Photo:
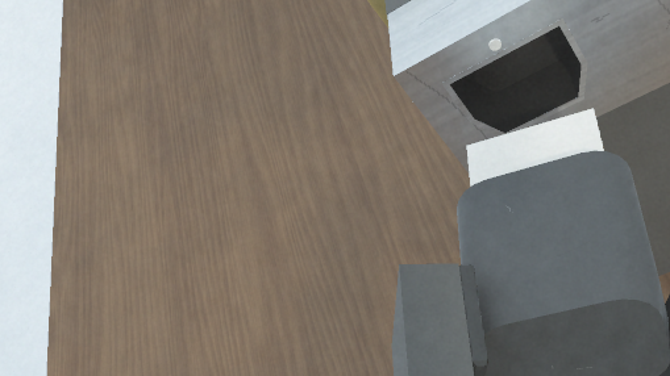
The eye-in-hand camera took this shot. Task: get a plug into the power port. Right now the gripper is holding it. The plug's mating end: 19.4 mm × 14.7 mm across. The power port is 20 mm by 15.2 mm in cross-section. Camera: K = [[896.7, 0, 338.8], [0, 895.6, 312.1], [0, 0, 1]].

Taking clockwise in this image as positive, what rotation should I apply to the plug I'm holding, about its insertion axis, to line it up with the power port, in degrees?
-11°

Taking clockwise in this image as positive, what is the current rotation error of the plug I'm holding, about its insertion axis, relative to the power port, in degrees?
+11°

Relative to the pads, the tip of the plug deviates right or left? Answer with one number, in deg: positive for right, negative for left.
+3

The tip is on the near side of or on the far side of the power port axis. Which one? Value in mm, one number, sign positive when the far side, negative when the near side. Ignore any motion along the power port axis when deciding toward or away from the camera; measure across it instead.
-0.1

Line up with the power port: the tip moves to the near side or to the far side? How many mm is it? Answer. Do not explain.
far side, 0.1 mm

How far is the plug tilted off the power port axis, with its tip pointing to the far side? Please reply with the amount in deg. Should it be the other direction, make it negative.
+2

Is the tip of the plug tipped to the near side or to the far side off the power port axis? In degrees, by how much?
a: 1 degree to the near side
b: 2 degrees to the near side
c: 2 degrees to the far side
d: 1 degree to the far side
c

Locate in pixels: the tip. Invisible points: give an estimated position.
x=539, y=160

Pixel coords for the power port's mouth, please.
x=522, y=86

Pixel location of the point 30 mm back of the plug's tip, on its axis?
x=564, y=308

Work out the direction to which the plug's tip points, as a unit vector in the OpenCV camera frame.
[0.03, -0.78, 0.63]

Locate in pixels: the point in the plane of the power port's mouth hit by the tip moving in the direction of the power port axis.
x=522, y=85
